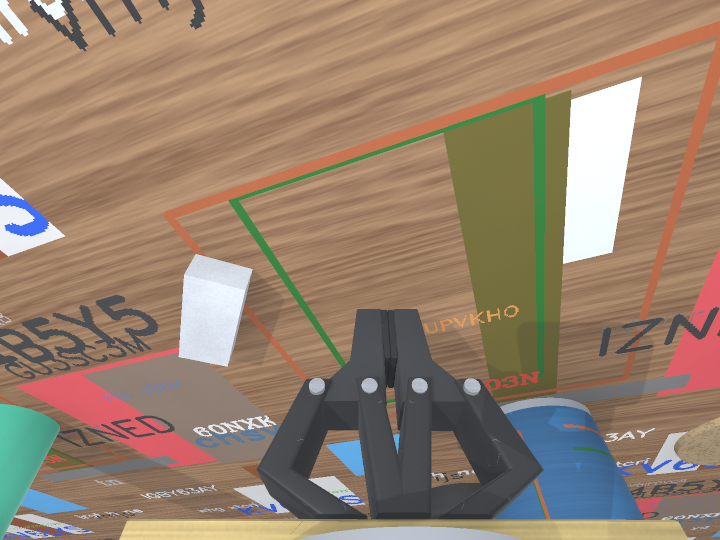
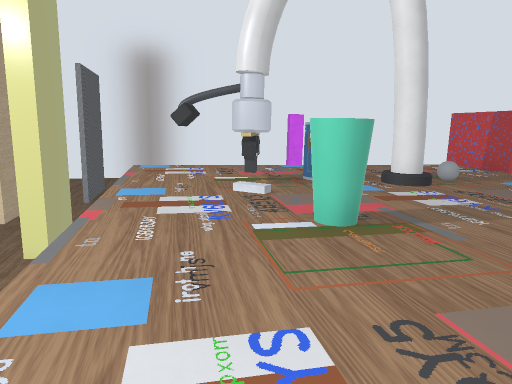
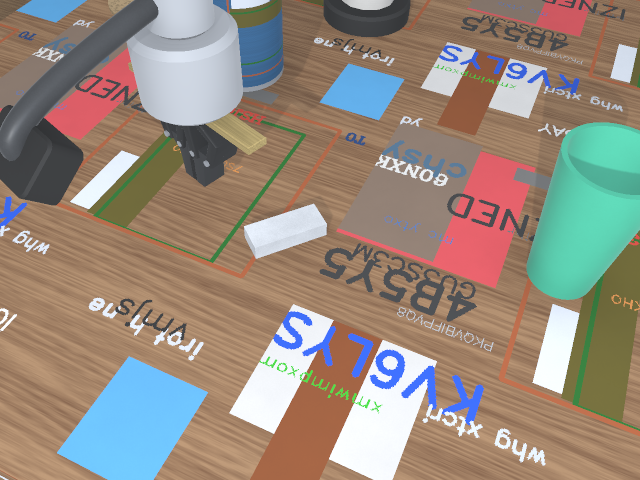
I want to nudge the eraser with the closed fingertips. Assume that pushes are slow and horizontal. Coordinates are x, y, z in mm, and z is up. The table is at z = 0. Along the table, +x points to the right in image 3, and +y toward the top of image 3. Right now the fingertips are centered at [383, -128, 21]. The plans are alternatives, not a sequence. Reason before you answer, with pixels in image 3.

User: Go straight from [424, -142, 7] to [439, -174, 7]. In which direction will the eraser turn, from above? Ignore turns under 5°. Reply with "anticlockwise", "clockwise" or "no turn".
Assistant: Center of mass: [285, 230]
Path: [260, 201] to [278, 233]
Looking along the push, its line passes 6 mm right of the center of mass.
Pushing on the right turns it counterclockwise.
Answer: anticlockwise

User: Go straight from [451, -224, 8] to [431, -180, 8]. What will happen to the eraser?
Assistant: Center of mass: [285, 230]
Path: [293, 288] to [266, 238]
Looking along the push, its line passes 16 mm left of the center of mass.
Pushing on the left turns it clockwise.
Answer: It slides, and turns clockwise by about 35° (seen from above).

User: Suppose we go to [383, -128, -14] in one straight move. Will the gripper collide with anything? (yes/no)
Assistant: Path of the gripper's tip: [205, 173] to [210, 205]
Height above the table: 21 mm to -14 mm
After 22 mm, a finger hits the table at [198, 199].
Answer: yes

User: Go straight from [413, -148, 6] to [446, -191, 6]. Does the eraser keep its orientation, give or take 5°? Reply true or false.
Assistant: Center of mass: [285, 230]
Path: [245, 207] to [287, 253]
Looking along the push, its line passes 11 mm right of the center of mass.
Pushing on the right turns it counterclockwise.
Answer: false

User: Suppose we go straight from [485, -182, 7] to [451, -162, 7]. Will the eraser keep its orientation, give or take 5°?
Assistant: Center of mass: [285, 230]
Path: [343, 243] to [295, 220]
Looking along the push, its line passes 11 mm right of the center of mass.
Pushing on the right turns it counterclockwise.
Answer: No.
